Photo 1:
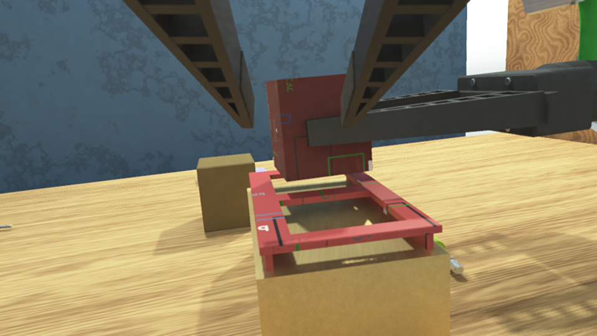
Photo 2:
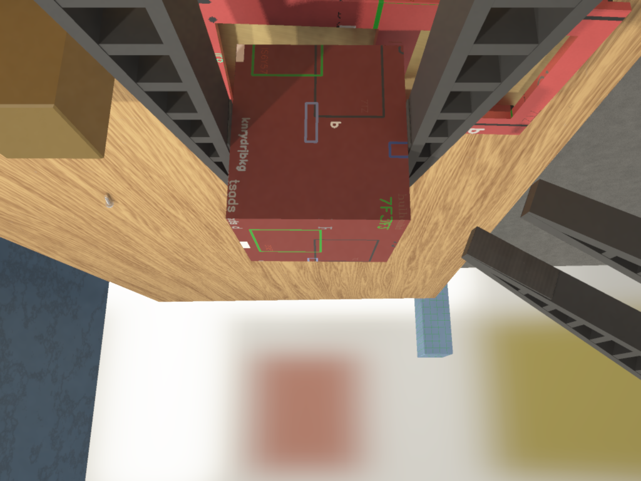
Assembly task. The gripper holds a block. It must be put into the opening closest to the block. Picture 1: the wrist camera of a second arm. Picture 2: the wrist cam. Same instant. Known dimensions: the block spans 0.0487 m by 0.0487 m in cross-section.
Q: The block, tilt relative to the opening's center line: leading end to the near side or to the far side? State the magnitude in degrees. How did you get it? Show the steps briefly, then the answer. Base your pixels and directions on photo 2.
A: Leading end at [319, 91]
50 mm back along its center line: [318, 232]
If it were straight, that would be at [320, 232]
The difference has a component of 0.7 px to the far side
At about 0.96 px/mm, that's 0.7 / 0.96 = 0.7 mm
Its back end leans asin(0.7 / 50) = 1° that way, so its leading end points to the near side
So: Near side, 1°

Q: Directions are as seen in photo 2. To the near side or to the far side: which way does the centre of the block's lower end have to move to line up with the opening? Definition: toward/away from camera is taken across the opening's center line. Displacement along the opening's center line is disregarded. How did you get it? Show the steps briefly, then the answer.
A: Photo 2: leading end at [319, 91], opening at [297, 75]
Photo 1: leading end at [319, 168], opening at [312, 179]
Let g be the gap along the axis, d the offset away from photo 2's camera, and s the offset to the right in photo 2
s ≈ 8.0 mm
In photo 2 it looks 4.9 mm out along the axis: 0.82 g + 0.57 d - 0.02 s = 4.9
In photo 1 it looks 4.9 mm across the axis (right is positive): -0.98 d + 0.19 s = 4.9
Solving: g = 8.6 mm, d = -3.4 mm
So: Far side

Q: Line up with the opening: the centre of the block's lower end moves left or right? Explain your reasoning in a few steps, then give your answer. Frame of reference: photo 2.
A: Leading end at [319, 91], opening at [297, 75]
Gap along the axis ≈ 8.5 mm
Pushed straight in, it lands at [319, 69]
Its miss has a component of 22.9 px right
Scale that way ≈ 2.88 px/mm
Offset = 22.9 / 2.88 = 8.0 mm
So: Left

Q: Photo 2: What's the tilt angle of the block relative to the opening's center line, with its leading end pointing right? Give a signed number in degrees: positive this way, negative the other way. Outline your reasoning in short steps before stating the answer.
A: Leading end at [319, 91]
50 mm back along its center line: [318, 232]
If it were straight, that would be at [320, 232]
The difference has a component of 1.5 px left
At about 3.21 px/mm, that's 1.5 / 3.21 = 0.5 mm
Its back end leans asin(0.5 / 50) = 1° that way, so its leading end points right
So: 1

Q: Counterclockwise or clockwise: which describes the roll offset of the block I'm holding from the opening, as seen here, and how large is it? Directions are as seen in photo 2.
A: Counterclockwise, 3°.

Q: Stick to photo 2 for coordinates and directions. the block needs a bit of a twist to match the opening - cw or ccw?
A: cw

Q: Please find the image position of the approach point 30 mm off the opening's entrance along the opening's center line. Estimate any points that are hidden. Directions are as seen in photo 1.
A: [308, 131]

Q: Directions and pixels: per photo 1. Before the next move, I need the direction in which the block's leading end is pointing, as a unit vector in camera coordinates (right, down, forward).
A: [0.09, 0.98, 0.20]

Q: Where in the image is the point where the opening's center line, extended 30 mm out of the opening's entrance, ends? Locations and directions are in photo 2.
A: [295, 153]

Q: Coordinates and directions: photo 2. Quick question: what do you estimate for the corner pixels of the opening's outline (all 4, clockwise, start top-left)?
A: [214, 23], [379, 28], [358, 114], [233, 111]

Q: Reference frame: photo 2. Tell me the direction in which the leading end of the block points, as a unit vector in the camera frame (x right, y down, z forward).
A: [0.01, -0.96, 0.27]

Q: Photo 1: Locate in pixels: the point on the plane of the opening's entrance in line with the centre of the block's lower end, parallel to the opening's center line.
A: [320, 181]

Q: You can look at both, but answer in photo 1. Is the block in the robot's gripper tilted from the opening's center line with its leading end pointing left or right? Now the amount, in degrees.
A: Right, 1°

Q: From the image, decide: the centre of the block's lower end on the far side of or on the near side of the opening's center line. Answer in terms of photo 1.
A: Near side

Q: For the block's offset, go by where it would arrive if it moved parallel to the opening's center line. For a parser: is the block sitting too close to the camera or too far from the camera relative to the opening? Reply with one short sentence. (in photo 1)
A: It is too close to the camera.
